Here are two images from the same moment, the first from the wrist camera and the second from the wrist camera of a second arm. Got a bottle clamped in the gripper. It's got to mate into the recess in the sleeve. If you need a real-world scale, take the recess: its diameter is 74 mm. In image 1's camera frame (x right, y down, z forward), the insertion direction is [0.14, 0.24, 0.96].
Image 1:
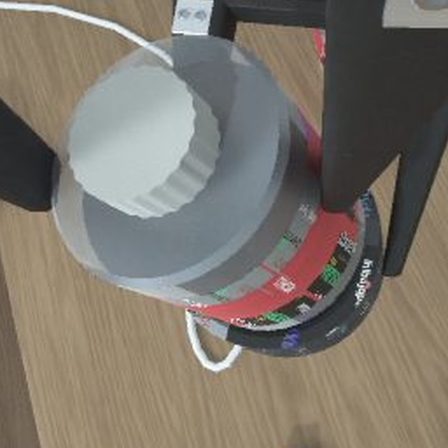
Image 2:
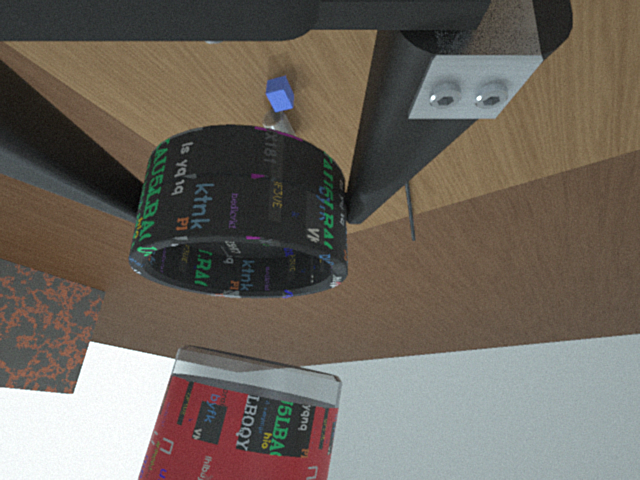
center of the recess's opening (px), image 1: (271, 238)
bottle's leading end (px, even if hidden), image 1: (273, 235)
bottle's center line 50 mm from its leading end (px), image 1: (204, 185)
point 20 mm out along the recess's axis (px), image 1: (260, 224)
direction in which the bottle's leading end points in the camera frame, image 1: [0.32, 0.26, 0.91]
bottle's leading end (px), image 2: (263, 361)
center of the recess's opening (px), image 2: (243, 275)
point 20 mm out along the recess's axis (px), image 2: (240, 324)
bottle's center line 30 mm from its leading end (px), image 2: (243, 444)
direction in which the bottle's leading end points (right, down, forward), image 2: [0.19, -0.92, 0.35]
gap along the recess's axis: 33.5 mm
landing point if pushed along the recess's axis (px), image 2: (267, 279)
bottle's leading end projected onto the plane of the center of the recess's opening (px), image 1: (290, 257)
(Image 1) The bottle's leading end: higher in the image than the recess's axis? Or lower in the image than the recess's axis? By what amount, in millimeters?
lower, 8.2 mm
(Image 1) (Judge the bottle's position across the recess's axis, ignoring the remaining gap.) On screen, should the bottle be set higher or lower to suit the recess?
higher
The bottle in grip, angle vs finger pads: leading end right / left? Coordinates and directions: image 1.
right
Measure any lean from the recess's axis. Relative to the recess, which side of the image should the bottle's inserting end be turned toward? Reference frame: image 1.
Left
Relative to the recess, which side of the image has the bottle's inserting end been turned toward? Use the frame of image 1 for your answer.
Right
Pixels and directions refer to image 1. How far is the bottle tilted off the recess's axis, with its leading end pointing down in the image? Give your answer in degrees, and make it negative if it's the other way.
1
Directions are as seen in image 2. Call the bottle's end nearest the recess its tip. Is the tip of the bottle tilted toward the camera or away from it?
toward
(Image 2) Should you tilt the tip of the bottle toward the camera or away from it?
away
